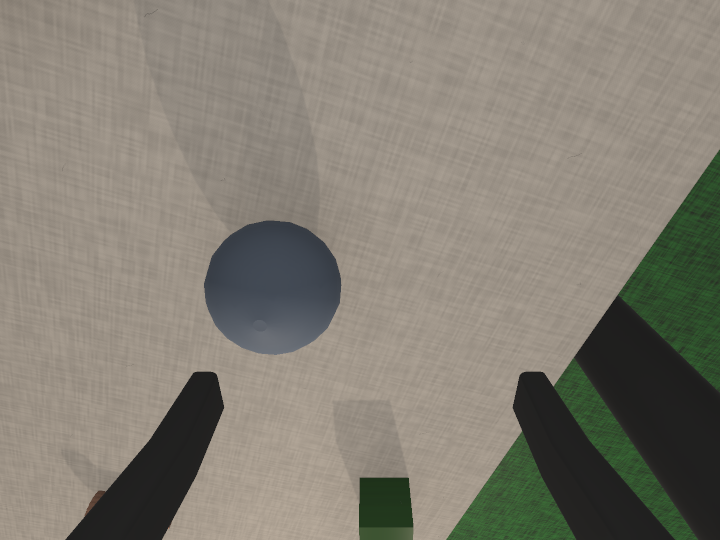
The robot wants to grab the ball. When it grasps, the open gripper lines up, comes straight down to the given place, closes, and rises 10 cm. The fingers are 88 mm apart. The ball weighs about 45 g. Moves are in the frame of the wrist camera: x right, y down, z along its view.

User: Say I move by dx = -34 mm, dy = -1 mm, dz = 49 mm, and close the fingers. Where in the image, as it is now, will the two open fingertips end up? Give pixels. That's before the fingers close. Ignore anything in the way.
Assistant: [179, 354] and [389, 354]

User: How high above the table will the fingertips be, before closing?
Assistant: 32 mm

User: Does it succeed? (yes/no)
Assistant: no

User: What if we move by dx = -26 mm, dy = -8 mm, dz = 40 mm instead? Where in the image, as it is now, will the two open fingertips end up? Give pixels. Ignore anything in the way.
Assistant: [188, 342] and [410, 341]

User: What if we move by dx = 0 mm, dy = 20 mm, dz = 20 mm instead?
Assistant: [240, 431] and [494, 432]

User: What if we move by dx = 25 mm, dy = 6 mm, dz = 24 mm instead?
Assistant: [312, 388] and [560, 389]
